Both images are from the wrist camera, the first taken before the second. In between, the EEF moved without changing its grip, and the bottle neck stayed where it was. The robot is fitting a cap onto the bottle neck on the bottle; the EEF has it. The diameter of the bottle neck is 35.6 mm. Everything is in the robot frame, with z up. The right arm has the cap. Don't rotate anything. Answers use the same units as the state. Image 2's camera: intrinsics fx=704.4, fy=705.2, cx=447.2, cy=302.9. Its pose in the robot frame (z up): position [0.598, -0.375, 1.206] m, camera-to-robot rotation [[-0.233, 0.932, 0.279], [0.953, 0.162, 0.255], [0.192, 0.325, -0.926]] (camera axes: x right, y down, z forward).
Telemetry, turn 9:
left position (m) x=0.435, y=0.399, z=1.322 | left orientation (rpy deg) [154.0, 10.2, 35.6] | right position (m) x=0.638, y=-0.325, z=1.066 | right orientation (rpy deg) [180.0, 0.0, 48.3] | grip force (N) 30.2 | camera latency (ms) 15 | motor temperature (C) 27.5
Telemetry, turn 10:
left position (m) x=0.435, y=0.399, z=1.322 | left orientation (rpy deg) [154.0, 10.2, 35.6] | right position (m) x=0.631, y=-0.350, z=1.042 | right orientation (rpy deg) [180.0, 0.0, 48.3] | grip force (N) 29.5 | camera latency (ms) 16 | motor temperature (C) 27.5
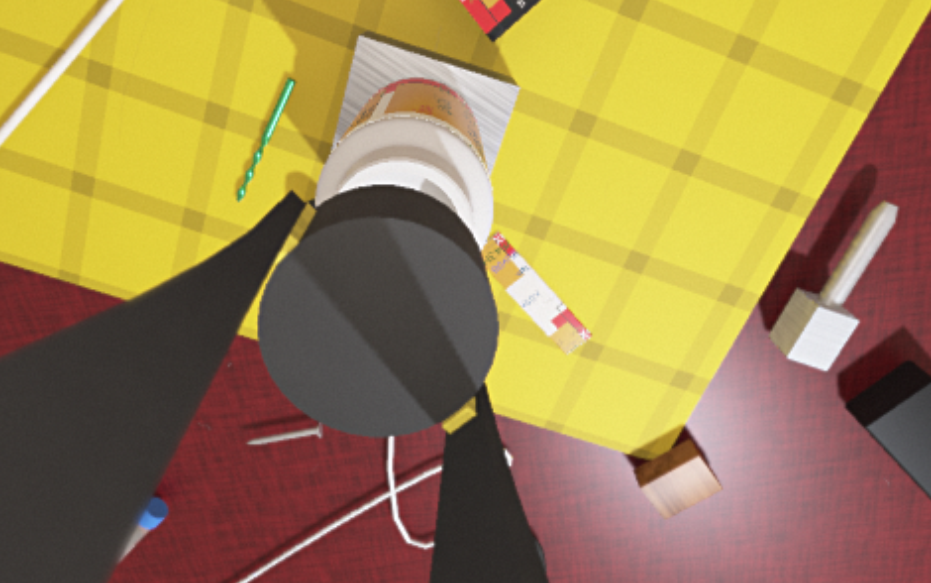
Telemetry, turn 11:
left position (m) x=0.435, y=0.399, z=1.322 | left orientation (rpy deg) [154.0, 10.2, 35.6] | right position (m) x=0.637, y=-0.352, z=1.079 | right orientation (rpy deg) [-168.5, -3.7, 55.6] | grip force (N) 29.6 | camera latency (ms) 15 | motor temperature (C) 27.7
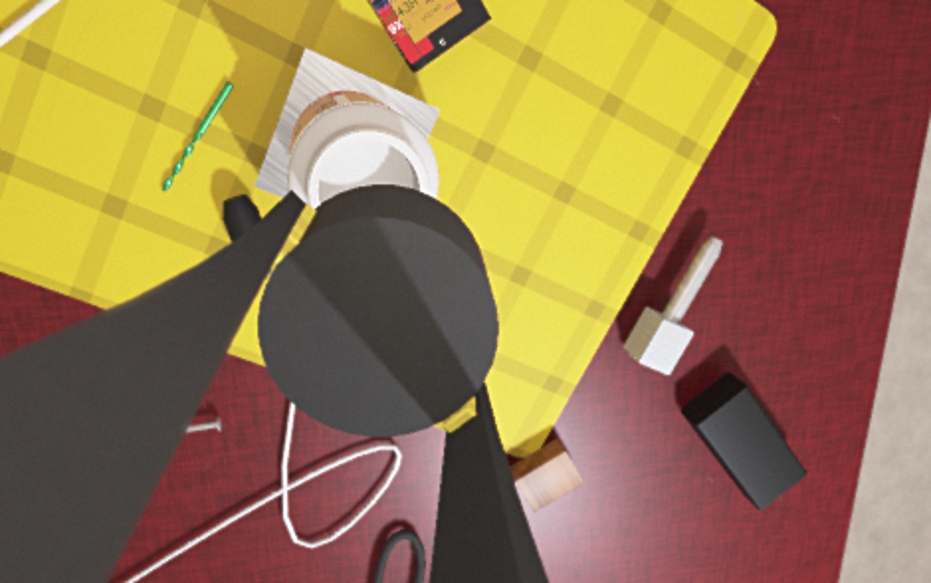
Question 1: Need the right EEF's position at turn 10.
x=0.631, y=-0.350, z=1.042
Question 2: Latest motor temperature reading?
27.7 C
